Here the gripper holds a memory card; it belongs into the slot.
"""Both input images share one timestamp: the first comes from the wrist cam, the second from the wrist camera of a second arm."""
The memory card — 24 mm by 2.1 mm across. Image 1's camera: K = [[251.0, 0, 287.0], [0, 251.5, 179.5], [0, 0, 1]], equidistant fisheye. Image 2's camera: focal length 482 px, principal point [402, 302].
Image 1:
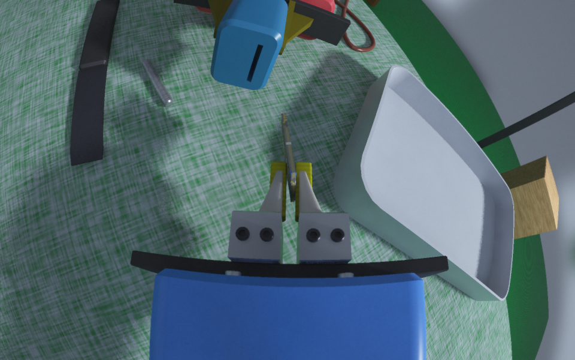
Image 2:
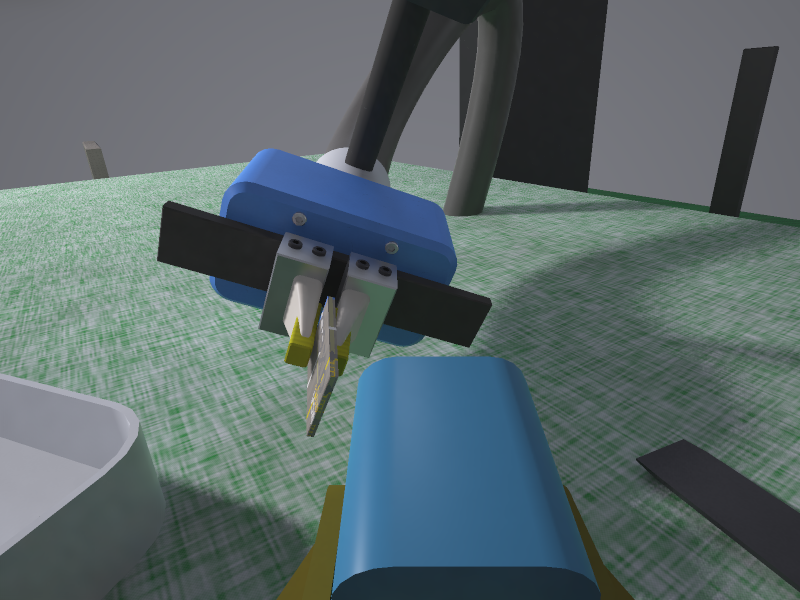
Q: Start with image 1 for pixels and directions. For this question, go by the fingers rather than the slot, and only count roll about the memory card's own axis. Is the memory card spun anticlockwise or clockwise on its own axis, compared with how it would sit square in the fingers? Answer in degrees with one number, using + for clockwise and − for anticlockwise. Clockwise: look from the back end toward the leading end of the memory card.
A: -1
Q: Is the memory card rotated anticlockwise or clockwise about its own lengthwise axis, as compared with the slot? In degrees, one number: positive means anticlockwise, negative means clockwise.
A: 20
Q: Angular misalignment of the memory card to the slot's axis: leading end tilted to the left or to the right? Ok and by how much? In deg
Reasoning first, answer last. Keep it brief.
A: Leading end at [284, 131]
30 mm back along its center line: [292, 185]
If it were straight, that would be at [279, 188]
The difference has a component of 11.7 px to the right
At about 2.39 px/mm, that's 11.7 / 2.39 = 4.9 mm
Its back end leans asin(4.9 / 30) = 9° that way, so its leading end points to the left
Answer: Left, 9°
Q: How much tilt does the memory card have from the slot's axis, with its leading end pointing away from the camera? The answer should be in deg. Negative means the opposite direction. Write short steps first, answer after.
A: Leading end at [284, 131]
30 mm back along its center line: [292, 185]
If it were straight, that would be at [279, 188]
The difference has a component of 3.8 px nearer to the camera
At about 1.03 px/mm, that's 3.8 / 1.03 = 3.7 mm
Its back end leans asin(3.7 / 30) = 7° that way, so its leading end points further from the camera
Answer: 7
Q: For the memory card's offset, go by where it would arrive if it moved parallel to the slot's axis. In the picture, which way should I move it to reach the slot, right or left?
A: left
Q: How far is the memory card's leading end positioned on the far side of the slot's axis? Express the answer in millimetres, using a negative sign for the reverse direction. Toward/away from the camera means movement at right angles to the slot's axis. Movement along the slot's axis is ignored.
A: 18.3
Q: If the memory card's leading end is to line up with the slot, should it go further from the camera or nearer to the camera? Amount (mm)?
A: Nearer, 18.3 mm
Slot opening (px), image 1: [254, 64]
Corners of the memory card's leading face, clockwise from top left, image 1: [281, 113], [285, 112], [286, 146], [282, 147]
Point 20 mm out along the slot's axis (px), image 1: [247, 92]
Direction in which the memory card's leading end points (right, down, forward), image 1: [-0.12, -0.85, 0.52]
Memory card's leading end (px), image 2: [321, 408]
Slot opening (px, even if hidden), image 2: [408, 435]
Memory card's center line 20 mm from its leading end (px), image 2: [321, 353]
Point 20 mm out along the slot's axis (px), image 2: [407, 372]
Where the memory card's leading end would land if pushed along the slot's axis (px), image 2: [305, 486]
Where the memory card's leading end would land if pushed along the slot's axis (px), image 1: [287, 95]
